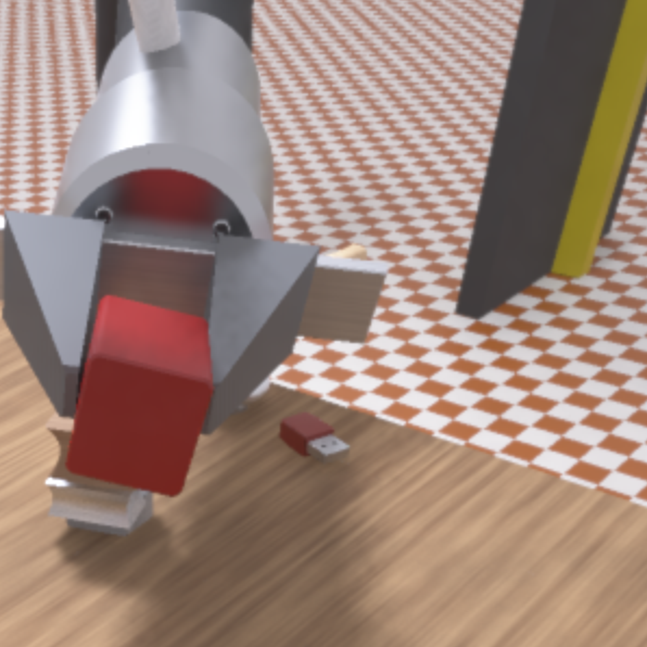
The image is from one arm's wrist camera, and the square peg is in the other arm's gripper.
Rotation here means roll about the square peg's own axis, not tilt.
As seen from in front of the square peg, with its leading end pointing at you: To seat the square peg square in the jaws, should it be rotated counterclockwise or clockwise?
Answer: Counterclockwise
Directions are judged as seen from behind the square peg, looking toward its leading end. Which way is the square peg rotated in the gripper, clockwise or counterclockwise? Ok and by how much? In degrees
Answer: Counterclockwise, 7°
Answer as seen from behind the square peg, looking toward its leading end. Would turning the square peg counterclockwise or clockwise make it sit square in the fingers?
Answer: Clockwise
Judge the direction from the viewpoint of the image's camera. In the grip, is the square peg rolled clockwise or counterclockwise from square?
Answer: Clockwise
